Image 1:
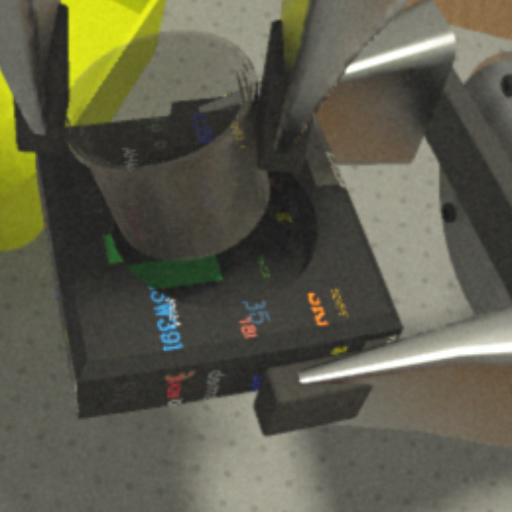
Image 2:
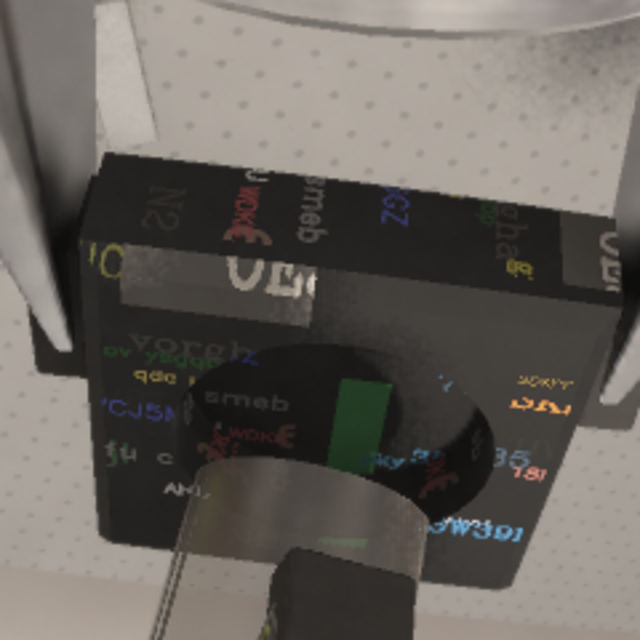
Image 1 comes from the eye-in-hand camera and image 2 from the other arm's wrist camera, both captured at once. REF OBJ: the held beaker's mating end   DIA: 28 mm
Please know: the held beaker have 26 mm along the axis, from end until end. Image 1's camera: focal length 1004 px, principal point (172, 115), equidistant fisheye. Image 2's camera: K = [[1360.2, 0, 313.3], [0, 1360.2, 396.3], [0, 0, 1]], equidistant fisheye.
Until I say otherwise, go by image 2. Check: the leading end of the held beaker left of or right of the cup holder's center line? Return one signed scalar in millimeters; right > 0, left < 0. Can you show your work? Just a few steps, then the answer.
Leading end at (311, 503), cup holder at (332, 450)
Gap along the axis ≈ 5.0 mm
Pushed straight in, it lands at (315, 468)
Its miss has a component of 15.0 px left
Scale that way ≈ 8.44 px/mm
Offset = 15.0 / 8.44 = 1.8 mm
Final answer: -1.8
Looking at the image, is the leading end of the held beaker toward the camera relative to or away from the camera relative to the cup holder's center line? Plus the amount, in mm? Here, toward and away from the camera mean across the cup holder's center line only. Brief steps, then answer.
Image 2: leading end at (311, 503), cup holder at (332, 450)
Image 1: leading end at (192, 198), cup holder at (214, 220)
Let g be the gap along the axis, d the offset away from image 2's camera, and s the offset to the right in image 2
s ≈ -1.8 mm
In image 2 it looks 6.5 mm out along the axis: 0.81 g + 0.59 d = 6.5
In image 1 it looks -4.5 mm across the axis (right is positive): -0.93 d + 0.38 s = -4.5
Solving: g = 5.0 mm, d = 4.1 mm
Final answer: 4.1 mm away
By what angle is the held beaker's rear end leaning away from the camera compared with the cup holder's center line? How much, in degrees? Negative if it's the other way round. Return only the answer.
16
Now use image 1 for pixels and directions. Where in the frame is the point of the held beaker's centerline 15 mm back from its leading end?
(172, 140)
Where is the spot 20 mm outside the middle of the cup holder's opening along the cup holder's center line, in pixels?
(225, 146)
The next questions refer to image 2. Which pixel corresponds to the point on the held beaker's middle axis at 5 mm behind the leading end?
(302, 543)
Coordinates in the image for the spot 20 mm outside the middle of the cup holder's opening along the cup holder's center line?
(317, 597)
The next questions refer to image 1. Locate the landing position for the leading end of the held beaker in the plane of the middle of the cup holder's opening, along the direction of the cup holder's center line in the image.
(190, 216)
